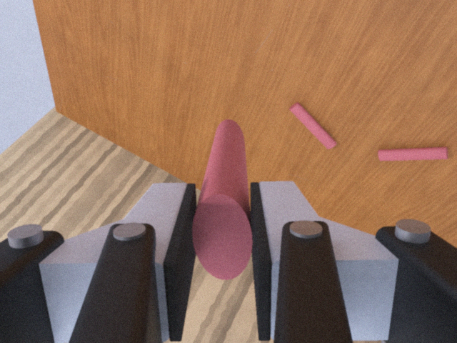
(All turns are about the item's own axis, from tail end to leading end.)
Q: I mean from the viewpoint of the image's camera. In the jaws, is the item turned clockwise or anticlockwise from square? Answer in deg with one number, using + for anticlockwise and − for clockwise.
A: +5
